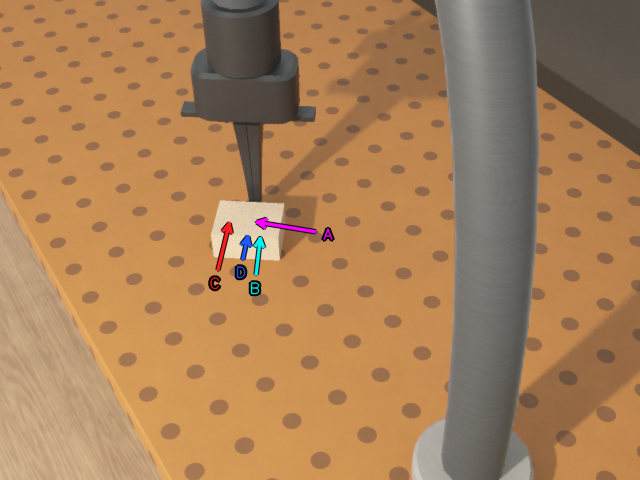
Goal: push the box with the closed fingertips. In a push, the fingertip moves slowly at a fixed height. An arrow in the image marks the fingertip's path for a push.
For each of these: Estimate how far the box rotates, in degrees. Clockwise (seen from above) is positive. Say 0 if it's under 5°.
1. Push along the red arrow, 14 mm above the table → 43
